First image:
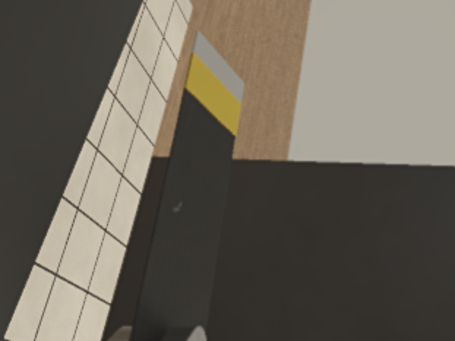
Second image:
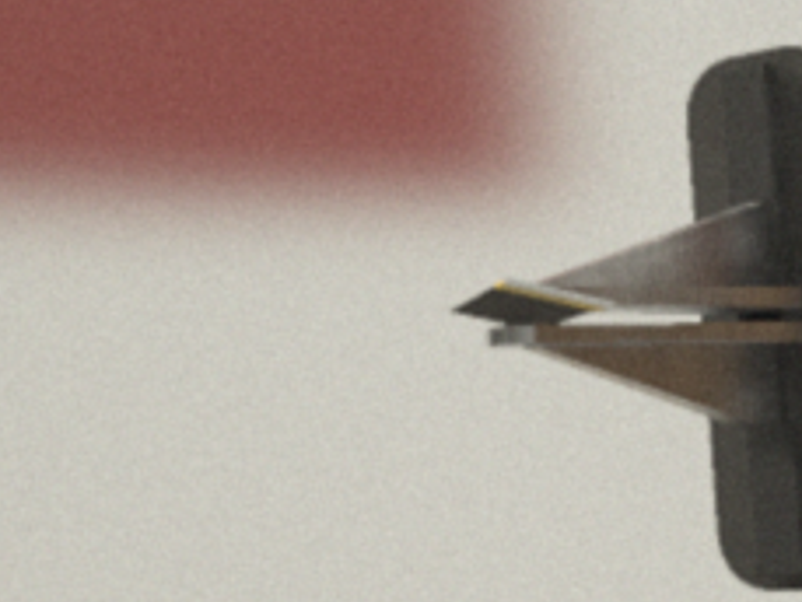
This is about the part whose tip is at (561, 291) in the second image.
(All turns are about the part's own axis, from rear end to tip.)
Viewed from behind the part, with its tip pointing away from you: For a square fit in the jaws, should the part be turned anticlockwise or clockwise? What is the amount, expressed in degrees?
Clockwise, 16 degrees
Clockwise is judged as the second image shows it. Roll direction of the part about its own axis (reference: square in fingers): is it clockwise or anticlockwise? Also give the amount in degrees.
Clockwise, 16 degrees
